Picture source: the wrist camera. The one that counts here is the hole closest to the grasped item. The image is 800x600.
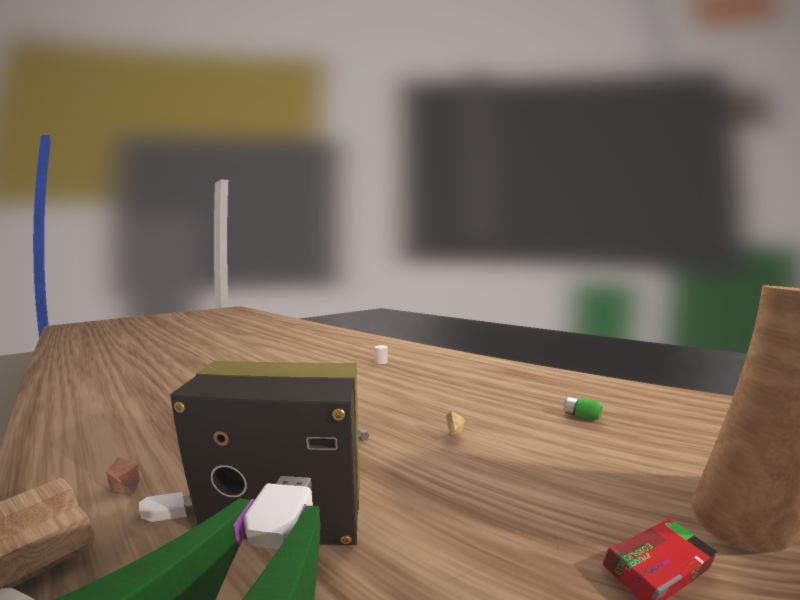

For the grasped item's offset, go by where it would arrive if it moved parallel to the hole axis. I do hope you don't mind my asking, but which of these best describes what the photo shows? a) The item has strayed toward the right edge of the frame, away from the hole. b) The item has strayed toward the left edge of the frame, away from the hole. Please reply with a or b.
b
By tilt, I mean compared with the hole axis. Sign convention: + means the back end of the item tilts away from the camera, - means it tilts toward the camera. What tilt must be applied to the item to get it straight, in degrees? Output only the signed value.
+5
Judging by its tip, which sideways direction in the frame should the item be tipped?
Left
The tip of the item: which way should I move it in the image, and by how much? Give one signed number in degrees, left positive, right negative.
5°
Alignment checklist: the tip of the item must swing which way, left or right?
left
